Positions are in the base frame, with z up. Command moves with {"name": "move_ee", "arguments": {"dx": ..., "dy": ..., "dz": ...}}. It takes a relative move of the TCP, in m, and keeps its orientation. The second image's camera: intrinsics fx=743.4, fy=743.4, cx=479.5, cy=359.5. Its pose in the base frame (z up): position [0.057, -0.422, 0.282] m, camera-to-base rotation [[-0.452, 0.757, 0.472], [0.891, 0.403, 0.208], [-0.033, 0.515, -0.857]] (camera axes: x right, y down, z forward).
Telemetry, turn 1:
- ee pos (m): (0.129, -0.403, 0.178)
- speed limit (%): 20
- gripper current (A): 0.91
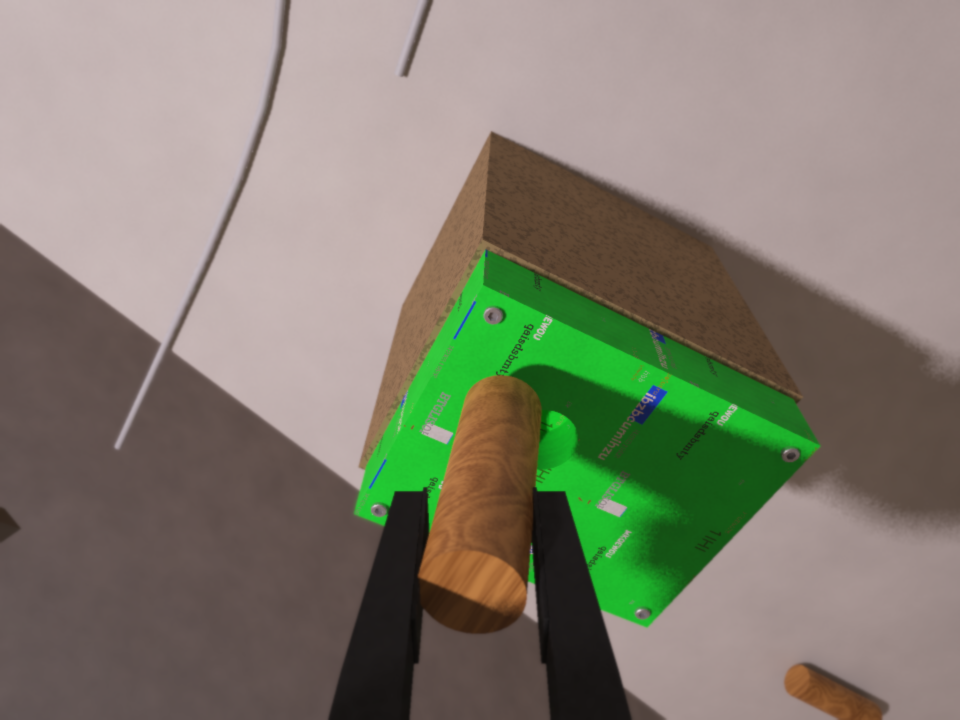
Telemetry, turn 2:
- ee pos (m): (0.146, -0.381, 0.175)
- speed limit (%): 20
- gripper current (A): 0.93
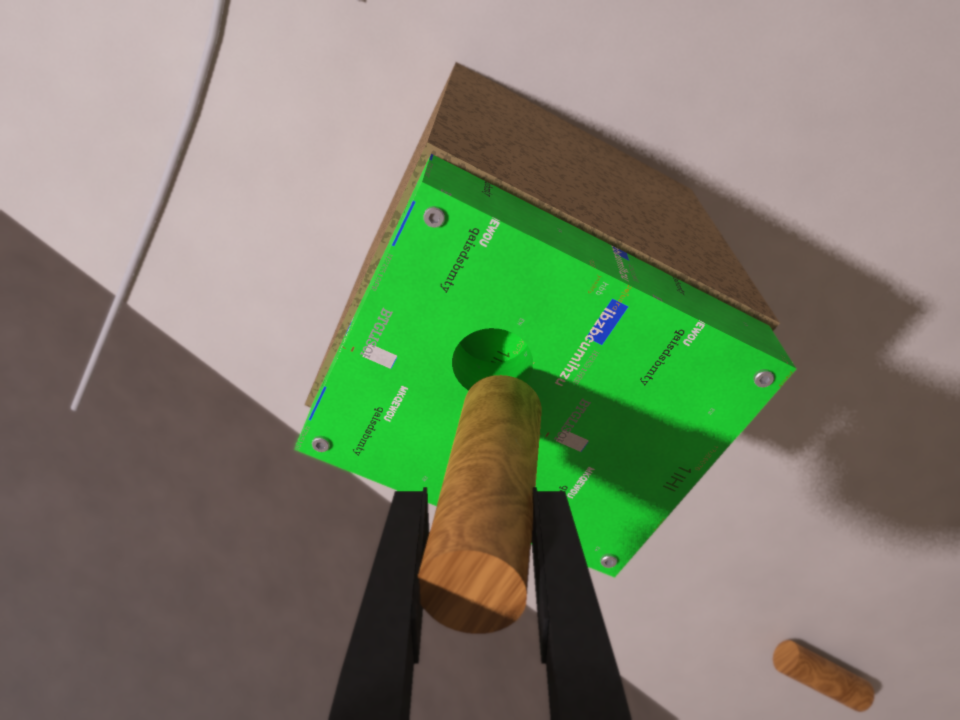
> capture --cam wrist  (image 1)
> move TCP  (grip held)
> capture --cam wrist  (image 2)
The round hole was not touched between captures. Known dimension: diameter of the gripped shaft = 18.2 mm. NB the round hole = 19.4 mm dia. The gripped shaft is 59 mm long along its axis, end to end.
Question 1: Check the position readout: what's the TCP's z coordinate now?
0.175
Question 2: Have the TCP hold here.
{"name": "move_ee", "arguments": {"dx": 0.000, "dy": 0.000, "dz": 0.000}}
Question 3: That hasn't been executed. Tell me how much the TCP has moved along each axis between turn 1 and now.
(0.017, 0.022, -0.003)
